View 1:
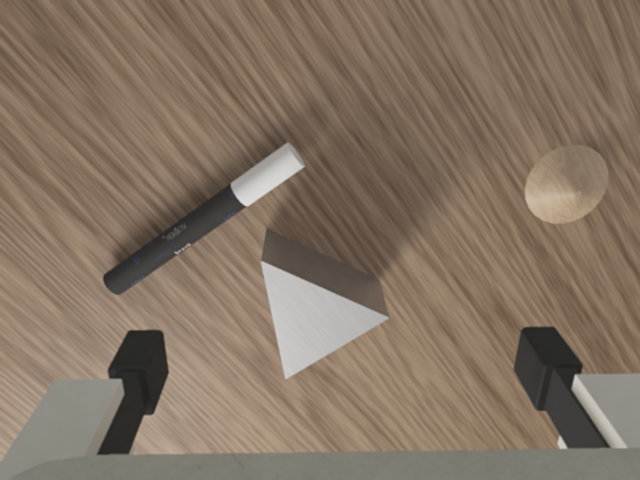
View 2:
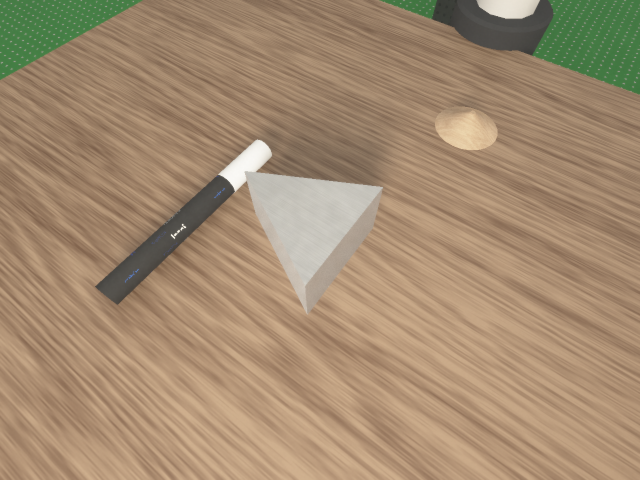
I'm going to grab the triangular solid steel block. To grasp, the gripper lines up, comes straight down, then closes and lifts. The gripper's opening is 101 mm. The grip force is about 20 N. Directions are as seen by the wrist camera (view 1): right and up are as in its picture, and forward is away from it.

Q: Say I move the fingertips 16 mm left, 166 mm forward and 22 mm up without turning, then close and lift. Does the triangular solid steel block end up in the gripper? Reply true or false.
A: false

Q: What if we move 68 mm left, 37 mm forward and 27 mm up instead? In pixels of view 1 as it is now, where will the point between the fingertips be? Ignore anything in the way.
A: (149, 253)

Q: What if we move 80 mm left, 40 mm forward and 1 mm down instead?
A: (117, 330)
